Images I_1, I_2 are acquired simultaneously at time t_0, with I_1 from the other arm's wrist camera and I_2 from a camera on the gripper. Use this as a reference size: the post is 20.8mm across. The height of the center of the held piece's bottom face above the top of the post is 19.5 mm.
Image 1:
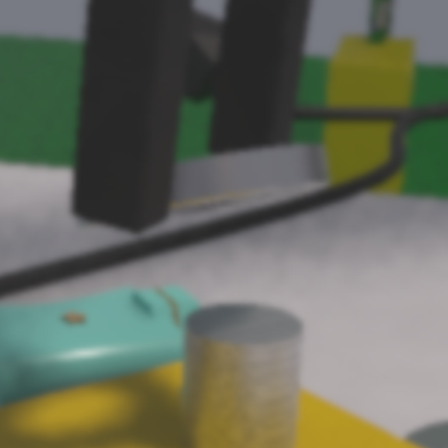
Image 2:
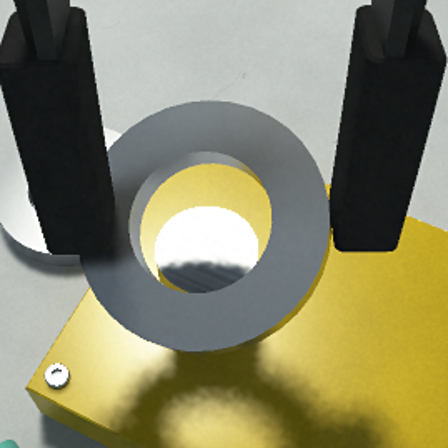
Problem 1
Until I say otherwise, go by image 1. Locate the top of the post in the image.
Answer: (243, 323)
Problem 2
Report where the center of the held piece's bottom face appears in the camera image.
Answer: (203, 206)
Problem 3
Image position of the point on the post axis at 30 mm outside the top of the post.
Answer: (252, 152)
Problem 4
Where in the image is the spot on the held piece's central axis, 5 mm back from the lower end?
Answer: (198, 177)
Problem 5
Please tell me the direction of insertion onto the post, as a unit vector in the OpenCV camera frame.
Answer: [-0.04, 0.91, 0.41]
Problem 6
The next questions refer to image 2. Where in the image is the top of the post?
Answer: (206, 248)
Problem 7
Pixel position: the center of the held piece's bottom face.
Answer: (207, 230)
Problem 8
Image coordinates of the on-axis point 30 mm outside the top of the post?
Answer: (202, 155)
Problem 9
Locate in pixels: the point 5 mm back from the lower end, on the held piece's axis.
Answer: (200, 223)
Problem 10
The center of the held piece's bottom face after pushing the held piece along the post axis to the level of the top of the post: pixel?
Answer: (209, 284)
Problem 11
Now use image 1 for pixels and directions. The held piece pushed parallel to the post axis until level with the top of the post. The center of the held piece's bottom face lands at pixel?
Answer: (199, 315)
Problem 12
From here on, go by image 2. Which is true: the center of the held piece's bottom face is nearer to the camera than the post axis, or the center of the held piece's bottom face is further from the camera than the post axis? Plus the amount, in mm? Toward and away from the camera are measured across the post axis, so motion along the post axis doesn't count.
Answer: 8 mm nearer
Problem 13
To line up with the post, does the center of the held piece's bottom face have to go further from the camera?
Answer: Yes
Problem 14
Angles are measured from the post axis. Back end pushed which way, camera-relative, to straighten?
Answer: Away from the camera.
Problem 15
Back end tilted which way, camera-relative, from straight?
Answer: Toward the camera.
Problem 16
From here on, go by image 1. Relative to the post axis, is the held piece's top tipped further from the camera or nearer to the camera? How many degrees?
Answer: 18° further
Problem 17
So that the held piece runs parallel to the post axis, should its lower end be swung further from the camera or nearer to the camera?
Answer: Further
